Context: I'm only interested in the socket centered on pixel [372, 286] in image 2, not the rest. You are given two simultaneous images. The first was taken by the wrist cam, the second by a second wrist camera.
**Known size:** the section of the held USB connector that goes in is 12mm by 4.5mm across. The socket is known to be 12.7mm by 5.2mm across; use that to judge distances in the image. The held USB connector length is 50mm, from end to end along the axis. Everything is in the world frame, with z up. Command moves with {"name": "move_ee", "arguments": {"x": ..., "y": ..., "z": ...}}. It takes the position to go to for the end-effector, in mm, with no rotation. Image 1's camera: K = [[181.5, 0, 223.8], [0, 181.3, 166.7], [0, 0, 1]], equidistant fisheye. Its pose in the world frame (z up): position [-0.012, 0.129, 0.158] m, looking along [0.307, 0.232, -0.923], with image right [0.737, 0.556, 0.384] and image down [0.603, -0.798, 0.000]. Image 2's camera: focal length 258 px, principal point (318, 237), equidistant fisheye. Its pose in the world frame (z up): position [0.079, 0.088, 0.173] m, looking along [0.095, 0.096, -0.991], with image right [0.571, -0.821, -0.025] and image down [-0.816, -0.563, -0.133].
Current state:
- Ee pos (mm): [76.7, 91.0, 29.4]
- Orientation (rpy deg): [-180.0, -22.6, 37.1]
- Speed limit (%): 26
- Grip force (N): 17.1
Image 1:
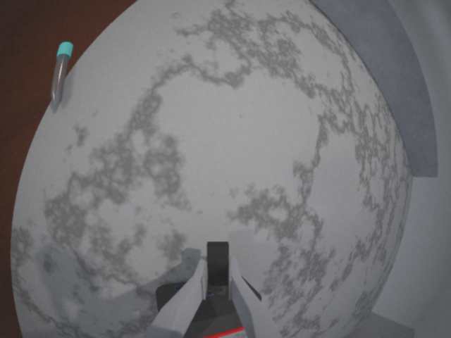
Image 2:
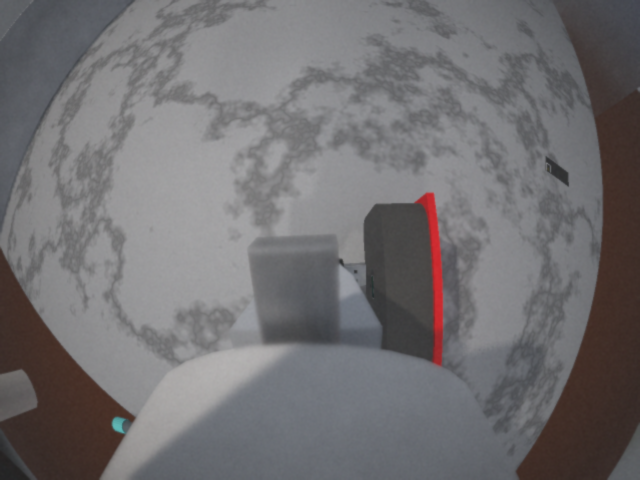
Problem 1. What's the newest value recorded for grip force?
17.1 N
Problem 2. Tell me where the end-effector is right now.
[76.7, 91.0, 29.4]
